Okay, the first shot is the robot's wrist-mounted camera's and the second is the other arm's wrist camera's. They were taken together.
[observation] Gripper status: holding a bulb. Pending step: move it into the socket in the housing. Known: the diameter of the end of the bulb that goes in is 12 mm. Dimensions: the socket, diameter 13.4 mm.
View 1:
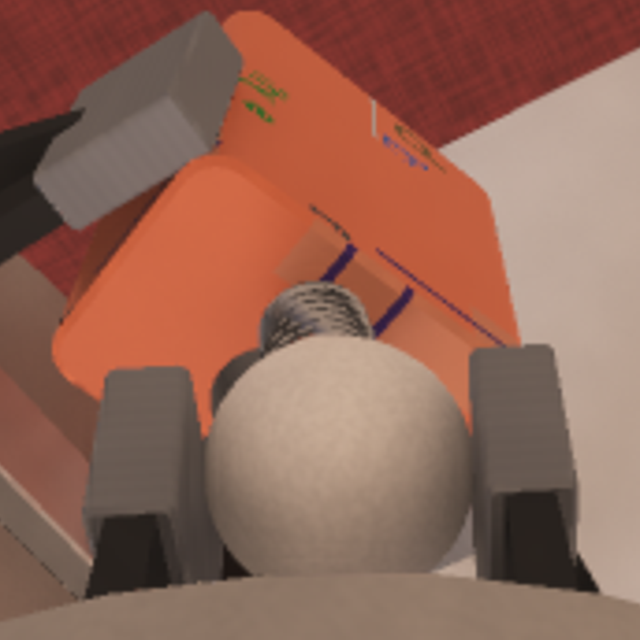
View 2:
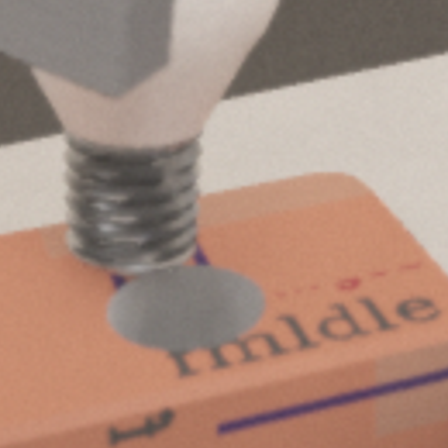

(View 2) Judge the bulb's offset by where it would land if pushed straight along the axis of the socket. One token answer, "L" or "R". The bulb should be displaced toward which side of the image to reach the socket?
R

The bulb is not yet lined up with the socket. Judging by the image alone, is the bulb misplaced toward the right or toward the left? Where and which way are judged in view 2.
Toward the left

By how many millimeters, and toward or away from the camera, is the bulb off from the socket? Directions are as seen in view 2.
9.4 mm away from the camera.

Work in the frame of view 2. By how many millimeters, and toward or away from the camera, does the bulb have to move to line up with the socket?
9.4 mm toward the camera.

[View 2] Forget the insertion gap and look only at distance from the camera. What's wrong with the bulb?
Too far from the camera.

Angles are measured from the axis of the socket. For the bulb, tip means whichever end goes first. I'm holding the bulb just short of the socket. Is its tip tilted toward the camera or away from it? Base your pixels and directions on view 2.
Toward the camera.

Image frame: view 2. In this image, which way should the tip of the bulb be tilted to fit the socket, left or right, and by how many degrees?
Right, 6 degrees

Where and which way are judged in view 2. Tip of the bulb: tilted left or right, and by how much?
Left by 6°

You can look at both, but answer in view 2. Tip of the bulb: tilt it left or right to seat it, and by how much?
Right by 6°
